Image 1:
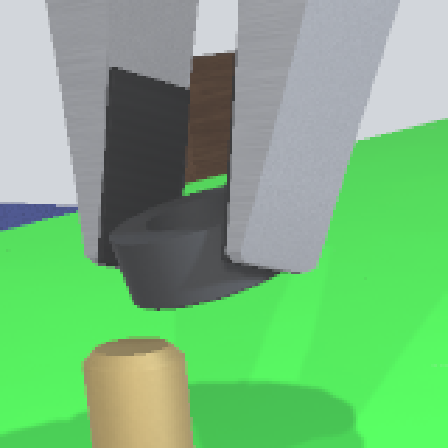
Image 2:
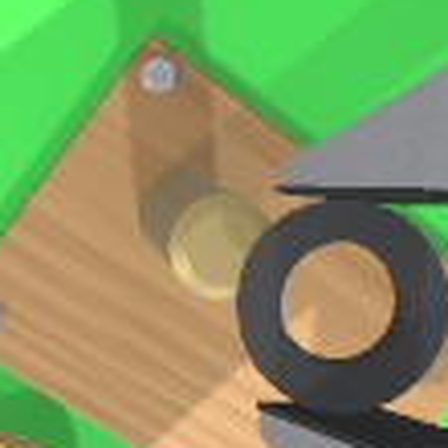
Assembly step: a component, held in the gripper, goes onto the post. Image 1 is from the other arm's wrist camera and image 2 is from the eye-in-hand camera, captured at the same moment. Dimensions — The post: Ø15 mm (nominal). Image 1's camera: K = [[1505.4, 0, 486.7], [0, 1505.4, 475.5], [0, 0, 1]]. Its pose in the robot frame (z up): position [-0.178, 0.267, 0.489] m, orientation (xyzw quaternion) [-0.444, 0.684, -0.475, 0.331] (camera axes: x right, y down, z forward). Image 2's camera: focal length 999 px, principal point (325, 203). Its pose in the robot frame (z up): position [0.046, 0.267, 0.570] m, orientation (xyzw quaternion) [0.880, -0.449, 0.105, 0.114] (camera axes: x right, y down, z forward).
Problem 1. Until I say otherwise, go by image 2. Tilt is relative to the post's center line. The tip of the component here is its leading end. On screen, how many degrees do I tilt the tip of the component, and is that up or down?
7°, up
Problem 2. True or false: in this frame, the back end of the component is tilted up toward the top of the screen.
True
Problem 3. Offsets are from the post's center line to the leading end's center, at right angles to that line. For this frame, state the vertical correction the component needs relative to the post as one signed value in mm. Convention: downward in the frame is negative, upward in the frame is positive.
+6.2 mm
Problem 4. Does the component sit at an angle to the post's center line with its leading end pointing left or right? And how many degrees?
Right, 11°
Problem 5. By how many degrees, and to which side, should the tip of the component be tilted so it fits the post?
11° to the left
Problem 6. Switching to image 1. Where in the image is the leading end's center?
(217, 275)
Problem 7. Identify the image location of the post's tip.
(132, 346)
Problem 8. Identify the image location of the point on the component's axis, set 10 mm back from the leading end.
(196, 213)
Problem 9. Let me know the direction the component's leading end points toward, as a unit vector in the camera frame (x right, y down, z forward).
[0.24, 0.88, 0.42]
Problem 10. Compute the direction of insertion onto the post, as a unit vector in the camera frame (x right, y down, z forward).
[0.03, 0.94, 0.33]
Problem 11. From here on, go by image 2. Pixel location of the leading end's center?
(336, 299)
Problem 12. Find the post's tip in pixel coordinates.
(225, 248)
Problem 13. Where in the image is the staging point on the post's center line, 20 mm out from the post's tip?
(257, 273)
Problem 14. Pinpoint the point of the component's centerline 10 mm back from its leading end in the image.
(344, 305)
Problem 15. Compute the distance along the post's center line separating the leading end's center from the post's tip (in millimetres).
8.5 mm
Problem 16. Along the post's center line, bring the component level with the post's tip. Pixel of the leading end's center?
(318, 287)
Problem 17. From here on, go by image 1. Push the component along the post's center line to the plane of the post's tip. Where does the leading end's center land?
(222, 330)
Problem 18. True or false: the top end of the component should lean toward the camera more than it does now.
False
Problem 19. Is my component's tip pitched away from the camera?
Yes.
